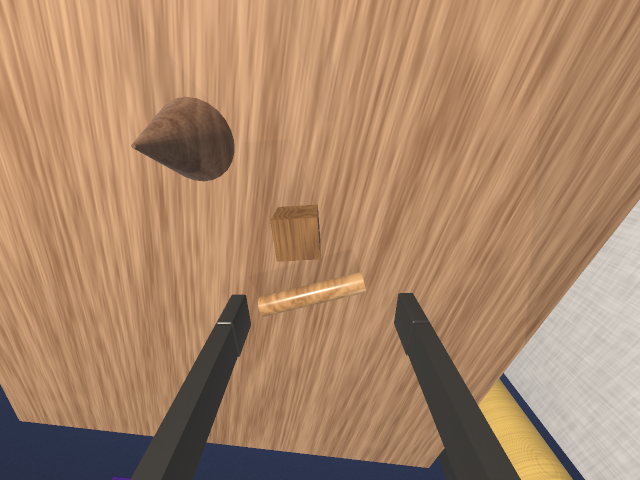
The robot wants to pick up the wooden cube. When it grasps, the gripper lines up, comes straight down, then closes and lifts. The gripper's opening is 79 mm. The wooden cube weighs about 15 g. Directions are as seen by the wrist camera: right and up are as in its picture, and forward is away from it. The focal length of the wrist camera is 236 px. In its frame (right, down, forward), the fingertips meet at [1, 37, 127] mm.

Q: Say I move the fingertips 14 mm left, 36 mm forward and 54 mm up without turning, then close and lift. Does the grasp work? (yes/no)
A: yes
